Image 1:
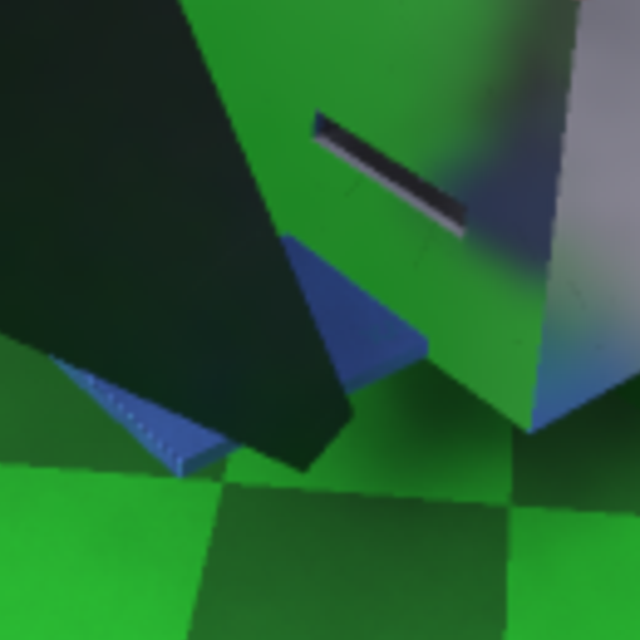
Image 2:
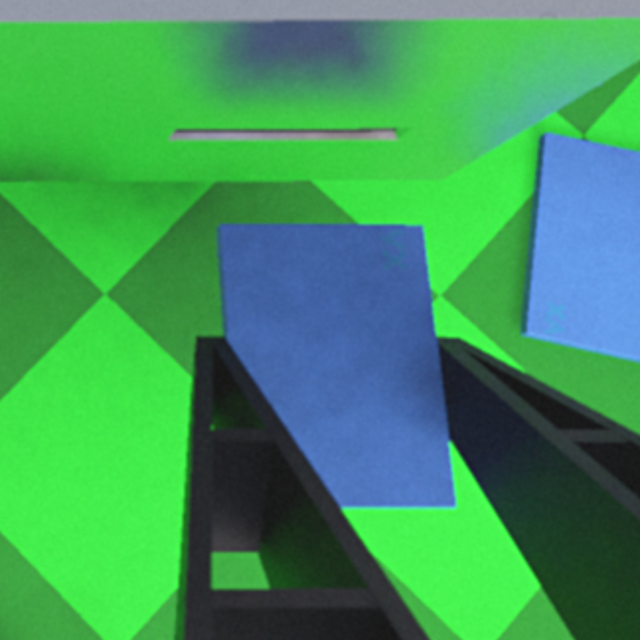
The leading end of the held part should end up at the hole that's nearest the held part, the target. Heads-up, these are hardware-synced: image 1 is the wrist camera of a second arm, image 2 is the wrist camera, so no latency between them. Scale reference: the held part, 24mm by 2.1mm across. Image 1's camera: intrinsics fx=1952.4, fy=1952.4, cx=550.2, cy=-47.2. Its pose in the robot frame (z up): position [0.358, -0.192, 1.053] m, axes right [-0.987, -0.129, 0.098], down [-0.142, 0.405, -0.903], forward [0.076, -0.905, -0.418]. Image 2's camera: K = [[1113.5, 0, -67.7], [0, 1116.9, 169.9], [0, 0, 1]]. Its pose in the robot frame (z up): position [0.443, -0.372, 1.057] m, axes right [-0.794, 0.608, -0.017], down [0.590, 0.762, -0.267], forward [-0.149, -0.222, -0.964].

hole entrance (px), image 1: [386, 171]
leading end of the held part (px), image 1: [356, 291]
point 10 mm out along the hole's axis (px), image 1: [317, 200]
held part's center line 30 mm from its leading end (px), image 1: [125, 397]
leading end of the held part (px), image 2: [318, 225]
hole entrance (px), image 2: [288, 134]
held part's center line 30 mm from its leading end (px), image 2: [343, 489]
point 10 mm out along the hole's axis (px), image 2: [295, 221]
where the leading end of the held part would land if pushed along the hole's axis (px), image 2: [312, 157]
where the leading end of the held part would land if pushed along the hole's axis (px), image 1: [414, 265]

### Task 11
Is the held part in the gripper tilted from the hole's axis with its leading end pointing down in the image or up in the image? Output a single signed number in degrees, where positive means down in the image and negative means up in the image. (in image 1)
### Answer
0
